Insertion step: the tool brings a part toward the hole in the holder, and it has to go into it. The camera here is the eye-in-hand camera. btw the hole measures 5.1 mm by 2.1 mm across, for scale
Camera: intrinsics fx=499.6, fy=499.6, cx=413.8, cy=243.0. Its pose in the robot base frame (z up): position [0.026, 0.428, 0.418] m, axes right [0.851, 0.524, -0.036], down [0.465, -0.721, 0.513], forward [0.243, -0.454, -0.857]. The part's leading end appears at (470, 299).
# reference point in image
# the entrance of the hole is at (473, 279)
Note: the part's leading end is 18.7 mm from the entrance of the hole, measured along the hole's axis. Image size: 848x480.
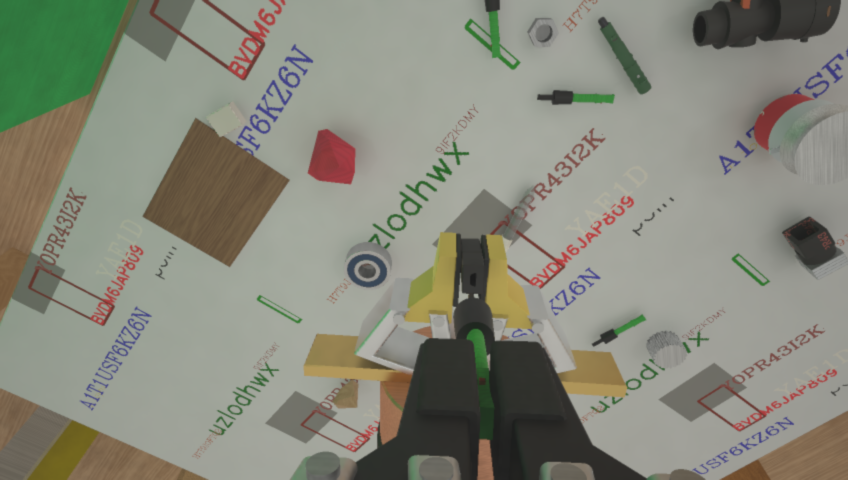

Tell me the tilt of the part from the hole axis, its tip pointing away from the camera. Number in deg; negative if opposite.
+1
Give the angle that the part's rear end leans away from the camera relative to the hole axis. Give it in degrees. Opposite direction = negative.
-1
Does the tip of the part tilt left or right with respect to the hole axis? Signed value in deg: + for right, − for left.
0
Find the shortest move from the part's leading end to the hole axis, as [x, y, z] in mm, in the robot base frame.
[1.7, 0.3, 0.2]
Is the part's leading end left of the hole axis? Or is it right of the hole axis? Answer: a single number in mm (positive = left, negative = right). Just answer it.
+1.5
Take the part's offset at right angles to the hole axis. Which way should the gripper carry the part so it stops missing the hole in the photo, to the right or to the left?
It should carry it to the right.
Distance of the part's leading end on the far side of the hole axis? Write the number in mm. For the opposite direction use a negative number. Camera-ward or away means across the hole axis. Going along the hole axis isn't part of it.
-0.9
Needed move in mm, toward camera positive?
-0.9 mm
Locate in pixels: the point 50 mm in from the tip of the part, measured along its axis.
(481, 390)
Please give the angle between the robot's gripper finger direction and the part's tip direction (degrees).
1°
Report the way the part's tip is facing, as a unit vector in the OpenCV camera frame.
[0.06, -0.27, 0.96]
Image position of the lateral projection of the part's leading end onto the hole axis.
(475, 301)
